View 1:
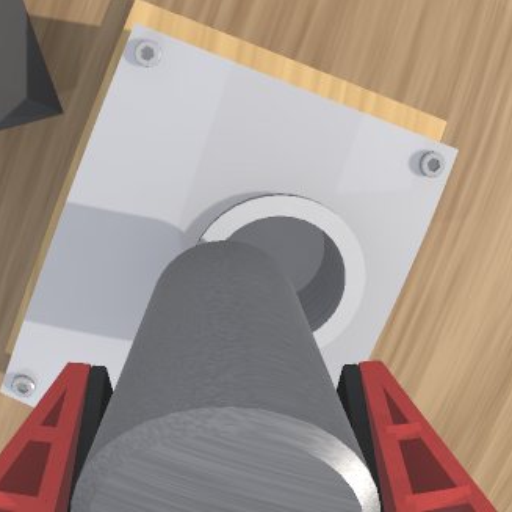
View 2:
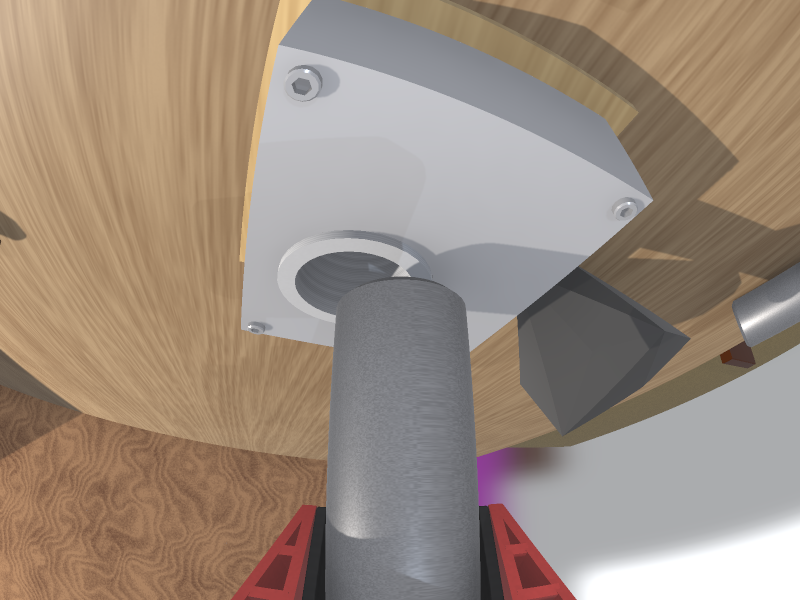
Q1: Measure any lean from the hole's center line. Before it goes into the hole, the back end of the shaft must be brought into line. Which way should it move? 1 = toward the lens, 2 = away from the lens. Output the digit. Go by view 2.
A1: 1

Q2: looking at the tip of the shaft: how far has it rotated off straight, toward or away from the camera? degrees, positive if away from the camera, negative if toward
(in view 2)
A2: -3°

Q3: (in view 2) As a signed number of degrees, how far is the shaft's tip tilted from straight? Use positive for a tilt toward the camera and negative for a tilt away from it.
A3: +3°

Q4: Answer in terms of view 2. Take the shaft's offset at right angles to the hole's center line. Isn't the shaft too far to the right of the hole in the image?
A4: Yes

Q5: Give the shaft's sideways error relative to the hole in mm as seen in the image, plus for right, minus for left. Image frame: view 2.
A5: +12.2 mm

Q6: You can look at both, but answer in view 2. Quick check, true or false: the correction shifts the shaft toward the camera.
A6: False

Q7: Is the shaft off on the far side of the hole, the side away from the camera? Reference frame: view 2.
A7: No

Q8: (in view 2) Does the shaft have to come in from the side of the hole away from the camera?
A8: No
